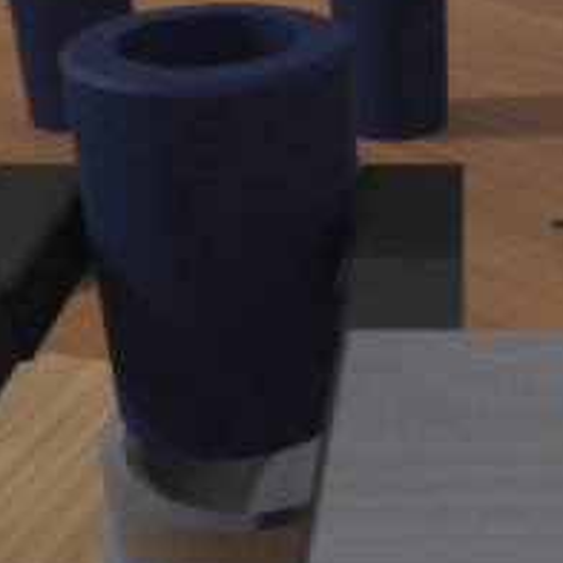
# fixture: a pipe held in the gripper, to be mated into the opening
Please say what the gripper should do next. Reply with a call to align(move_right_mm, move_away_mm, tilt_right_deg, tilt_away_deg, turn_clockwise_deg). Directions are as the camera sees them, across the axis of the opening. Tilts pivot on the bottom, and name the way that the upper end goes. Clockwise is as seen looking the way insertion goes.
align(2.2, 0.2, 0, 0, 0)

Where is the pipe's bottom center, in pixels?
(245, 380)

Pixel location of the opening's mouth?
(265, 418)

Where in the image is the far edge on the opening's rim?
(257, 352)

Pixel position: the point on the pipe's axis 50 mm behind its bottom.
(210, 47)

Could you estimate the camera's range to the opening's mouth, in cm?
16.2 cm

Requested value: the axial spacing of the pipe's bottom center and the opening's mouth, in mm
7.3 mm

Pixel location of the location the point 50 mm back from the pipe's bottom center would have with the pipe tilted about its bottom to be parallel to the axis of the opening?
(210, 46)

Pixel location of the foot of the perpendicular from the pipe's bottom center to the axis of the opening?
(261, 377)

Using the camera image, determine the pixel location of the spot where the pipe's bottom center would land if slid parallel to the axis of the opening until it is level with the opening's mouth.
(250, 421)

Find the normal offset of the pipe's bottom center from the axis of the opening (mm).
2.2 mm
